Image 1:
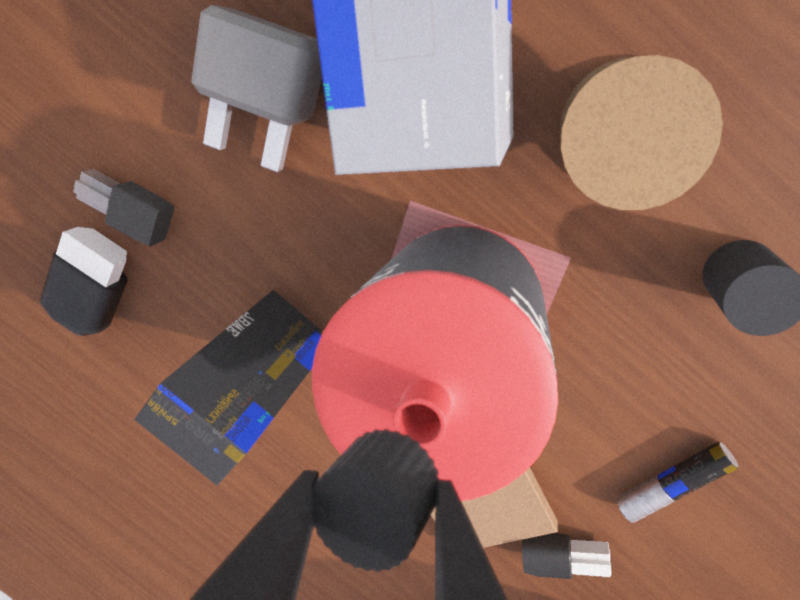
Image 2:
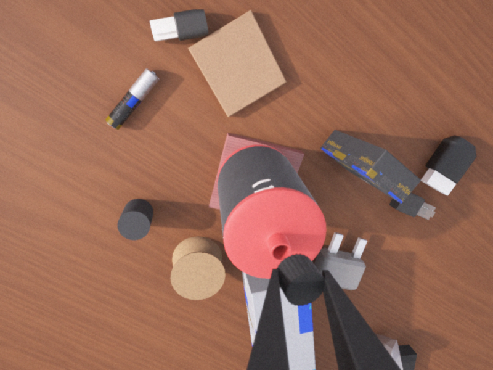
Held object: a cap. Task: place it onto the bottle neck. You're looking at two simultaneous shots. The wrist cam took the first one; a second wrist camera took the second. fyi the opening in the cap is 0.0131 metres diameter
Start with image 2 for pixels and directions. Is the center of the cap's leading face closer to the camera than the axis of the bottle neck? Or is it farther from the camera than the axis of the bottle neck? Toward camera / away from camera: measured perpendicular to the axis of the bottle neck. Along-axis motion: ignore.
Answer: Closer
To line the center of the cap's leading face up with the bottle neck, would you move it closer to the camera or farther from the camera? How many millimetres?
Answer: Farther, 1 mm
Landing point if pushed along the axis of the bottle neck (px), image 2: (285, 249)
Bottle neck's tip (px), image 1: (419, 424)
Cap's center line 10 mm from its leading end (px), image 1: (369, 507)
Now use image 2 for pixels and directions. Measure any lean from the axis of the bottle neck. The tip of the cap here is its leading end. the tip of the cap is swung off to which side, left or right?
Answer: left
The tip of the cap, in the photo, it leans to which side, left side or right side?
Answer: left
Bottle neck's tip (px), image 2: (281, 252)
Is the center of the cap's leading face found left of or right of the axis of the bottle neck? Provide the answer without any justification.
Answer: Right
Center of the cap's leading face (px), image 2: (293, 270)
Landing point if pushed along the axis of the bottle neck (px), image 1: (408, 431)
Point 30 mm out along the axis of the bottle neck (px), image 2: (295, 292)
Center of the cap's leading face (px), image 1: (391, 476)
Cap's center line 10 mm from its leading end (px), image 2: (302, 284)
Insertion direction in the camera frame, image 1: [0.20, -0.27, 0.94]
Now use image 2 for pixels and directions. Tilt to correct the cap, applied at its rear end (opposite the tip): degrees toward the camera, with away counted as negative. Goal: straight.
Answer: 3.8°
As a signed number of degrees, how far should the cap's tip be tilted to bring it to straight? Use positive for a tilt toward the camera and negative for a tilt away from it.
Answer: -3.8°
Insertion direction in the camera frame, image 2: [-0.12, -0.42, 0.90]
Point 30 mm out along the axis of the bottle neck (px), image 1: (388, 512)
